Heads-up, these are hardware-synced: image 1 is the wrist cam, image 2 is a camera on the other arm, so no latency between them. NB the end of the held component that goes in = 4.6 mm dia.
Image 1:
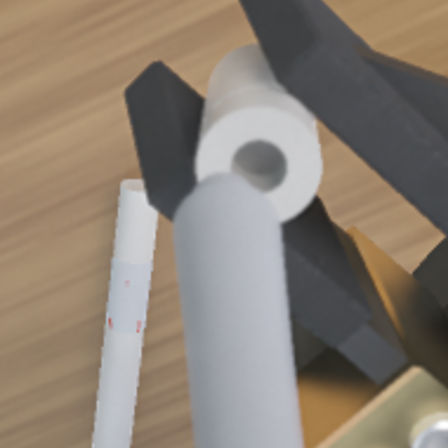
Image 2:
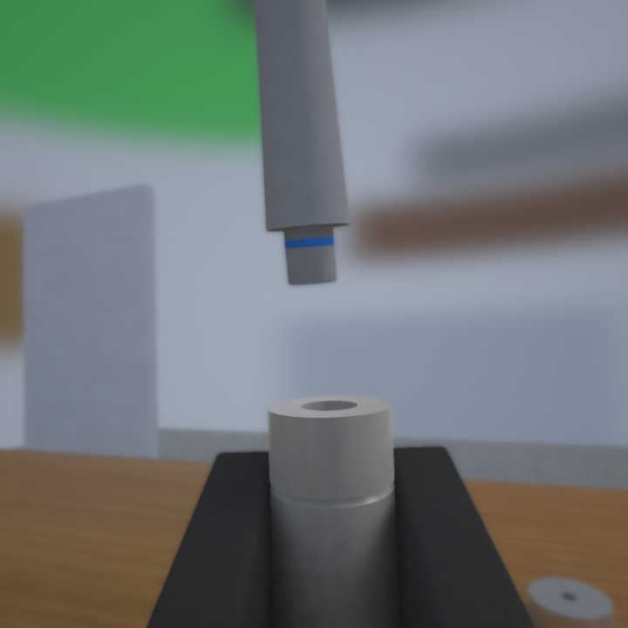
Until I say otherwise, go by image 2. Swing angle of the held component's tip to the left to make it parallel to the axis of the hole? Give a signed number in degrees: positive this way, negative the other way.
3

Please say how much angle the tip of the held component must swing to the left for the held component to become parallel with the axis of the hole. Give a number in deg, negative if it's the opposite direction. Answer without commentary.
3

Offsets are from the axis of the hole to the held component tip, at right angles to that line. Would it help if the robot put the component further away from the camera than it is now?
No

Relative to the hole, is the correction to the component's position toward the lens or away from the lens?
Toward the lens

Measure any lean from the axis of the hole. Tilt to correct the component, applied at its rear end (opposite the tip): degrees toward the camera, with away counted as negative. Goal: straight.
-9°

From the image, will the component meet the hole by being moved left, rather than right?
No

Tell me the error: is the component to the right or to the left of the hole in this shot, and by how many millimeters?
To the left, 1 millimeter
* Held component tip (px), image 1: (222, 197)
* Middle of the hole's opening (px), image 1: (259, 167)
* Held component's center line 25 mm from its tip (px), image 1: (243, 398)
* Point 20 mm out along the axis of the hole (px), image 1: (259, 259)
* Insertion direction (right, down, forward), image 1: [0.02, -0.33, 0.94]
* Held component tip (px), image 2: (312, 283)
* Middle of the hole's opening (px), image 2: (329, 405)
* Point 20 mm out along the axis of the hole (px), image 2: (320, 173)
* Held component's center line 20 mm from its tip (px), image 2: (293, 53)
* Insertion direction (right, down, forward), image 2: [0.03, 1.00, -0.03]
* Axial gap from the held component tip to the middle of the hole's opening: 11 mm
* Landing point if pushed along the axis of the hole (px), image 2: (316, 400)
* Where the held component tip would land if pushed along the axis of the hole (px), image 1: (226, 153)

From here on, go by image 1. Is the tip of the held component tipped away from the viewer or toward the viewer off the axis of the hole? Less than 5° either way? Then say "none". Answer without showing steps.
Toward

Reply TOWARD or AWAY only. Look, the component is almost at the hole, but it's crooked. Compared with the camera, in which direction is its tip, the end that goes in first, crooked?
TOWARD
